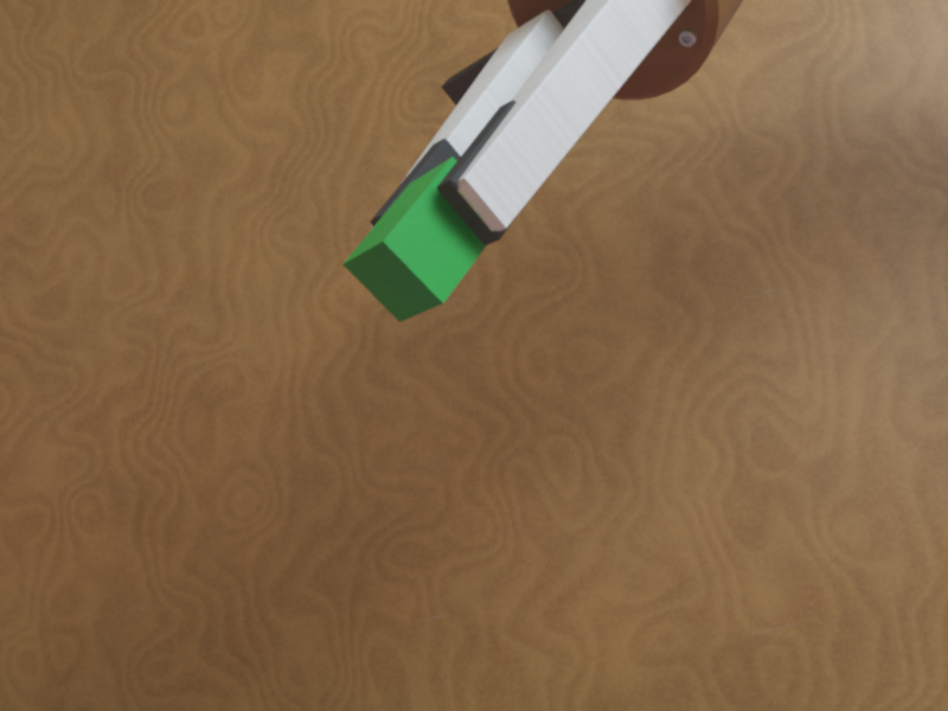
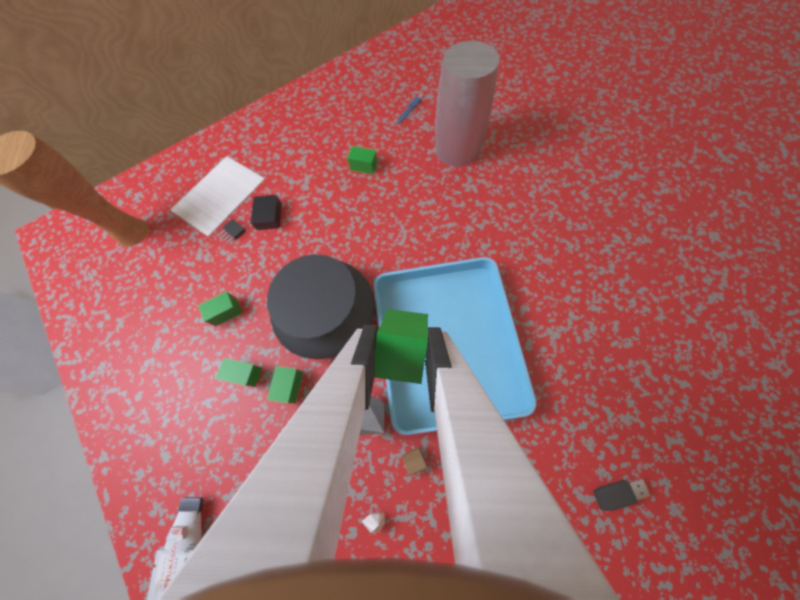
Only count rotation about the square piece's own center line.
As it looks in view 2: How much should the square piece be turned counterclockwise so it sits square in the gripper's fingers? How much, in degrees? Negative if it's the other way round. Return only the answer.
4
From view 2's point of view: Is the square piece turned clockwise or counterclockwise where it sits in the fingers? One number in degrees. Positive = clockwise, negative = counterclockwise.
4
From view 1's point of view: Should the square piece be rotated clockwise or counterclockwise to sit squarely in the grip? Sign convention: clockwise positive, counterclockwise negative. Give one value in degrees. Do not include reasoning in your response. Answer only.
4
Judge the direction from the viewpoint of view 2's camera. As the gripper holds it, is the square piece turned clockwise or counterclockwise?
clockwise
